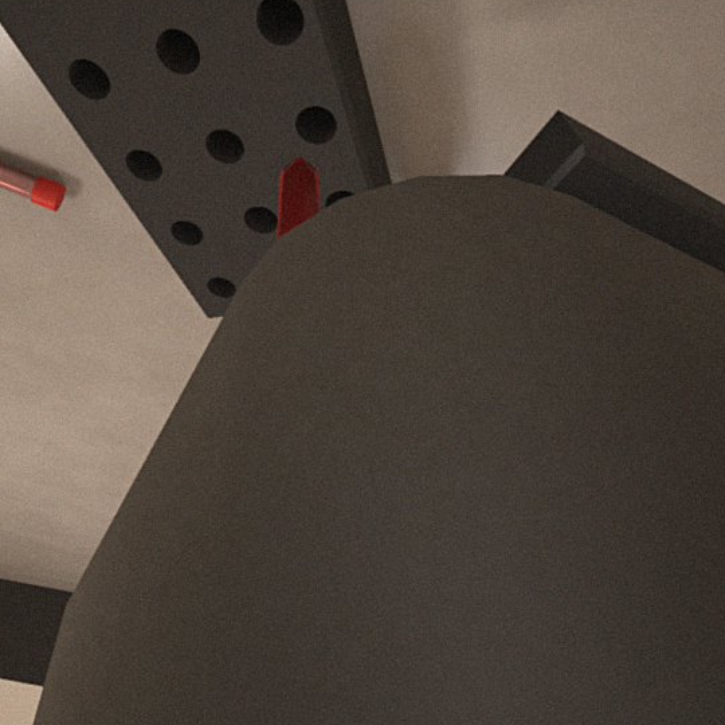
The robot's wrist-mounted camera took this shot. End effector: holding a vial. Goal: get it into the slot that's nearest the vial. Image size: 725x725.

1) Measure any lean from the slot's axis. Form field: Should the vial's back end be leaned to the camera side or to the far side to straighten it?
The back end should be leaned 7° to the far side.

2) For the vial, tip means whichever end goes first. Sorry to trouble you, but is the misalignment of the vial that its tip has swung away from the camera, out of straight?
Yes

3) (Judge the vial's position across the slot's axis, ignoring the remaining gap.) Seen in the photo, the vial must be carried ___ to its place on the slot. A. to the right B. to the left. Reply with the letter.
A

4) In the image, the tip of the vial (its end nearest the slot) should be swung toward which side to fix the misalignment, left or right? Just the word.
right
